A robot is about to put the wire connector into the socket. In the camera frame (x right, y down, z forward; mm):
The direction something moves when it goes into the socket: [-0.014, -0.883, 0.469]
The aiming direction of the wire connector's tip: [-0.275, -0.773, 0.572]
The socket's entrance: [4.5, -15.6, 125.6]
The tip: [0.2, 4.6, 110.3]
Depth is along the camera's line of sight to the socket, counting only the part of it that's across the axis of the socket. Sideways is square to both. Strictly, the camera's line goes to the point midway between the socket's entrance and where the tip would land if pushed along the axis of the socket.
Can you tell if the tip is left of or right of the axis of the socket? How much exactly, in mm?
left, 4.5 mm
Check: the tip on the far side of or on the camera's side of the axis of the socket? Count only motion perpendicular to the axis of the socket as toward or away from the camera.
camera's side
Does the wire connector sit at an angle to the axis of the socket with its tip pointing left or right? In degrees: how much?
left, 15.5 deg
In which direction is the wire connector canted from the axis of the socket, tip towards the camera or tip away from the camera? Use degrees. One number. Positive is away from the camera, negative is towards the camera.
8.1
